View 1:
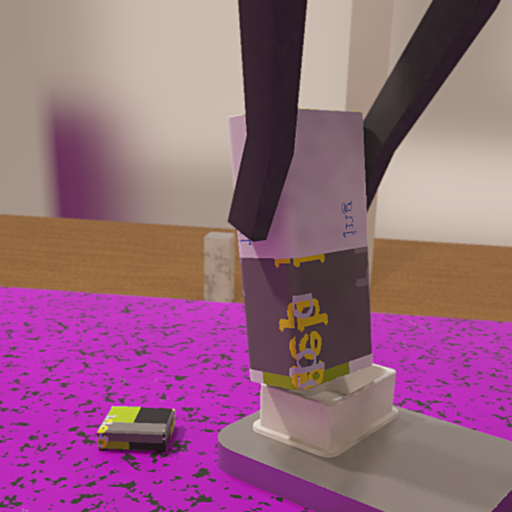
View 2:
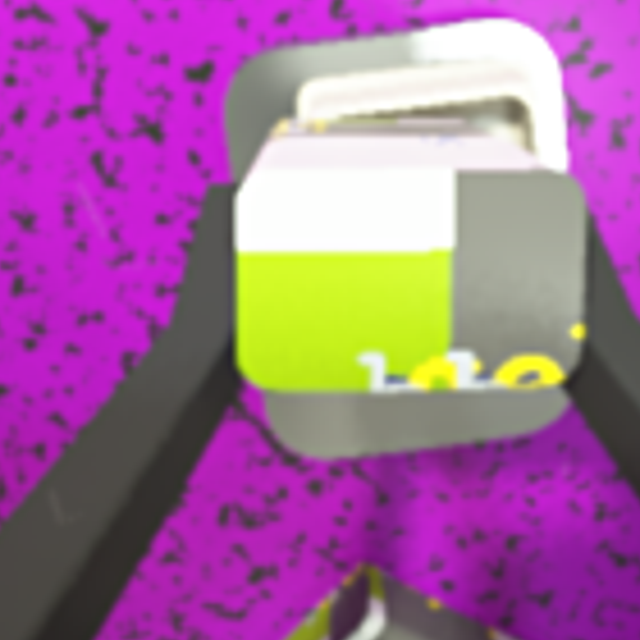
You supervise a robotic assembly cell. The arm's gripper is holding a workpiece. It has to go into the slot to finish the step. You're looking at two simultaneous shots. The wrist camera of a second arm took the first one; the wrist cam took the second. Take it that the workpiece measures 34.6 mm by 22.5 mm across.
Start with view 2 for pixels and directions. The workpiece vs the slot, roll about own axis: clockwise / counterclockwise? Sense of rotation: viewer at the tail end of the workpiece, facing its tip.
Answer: Clockwise

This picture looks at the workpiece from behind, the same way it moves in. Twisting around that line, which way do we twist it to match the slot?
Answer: Counterclockwise.

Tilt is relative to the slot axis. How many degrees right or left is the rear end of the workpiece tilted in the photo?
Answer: 3° right.

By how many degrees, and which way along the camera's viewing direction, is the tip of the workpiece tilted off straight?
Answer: 9° away from the camera

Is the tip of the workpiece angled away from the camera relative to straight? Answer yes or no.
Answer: yes

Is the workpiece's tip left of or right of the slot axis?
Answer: Left

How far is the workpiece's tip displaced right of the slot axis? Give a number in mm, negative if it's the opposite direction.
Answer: -9.9
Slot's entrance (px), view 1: (330,376)
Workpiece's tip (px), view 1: (312,371)
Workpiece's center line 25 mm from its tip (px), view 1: (307,288)
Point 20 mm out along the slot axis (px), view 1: (334,314)
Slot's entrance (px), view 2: (431,173)
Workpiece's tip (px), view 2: (374,187)
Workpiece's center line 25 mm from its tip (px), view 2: (383,210)
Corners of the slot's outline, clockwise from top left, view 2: (316,117), (531,90), (541,225), (333,253)
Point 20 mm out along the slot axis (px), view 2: (445,209)
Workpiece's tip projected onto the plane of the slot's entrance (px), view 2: (372,180)
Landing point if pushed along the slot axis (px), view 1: (312,385)

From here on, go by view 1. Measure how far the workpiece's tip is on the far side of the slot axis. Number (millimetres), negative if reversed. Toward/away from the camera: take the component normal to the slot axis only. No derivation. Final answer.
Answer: -8.3

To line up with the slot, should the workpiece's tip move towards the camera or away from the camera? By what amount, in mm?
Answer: 8.3 mm away
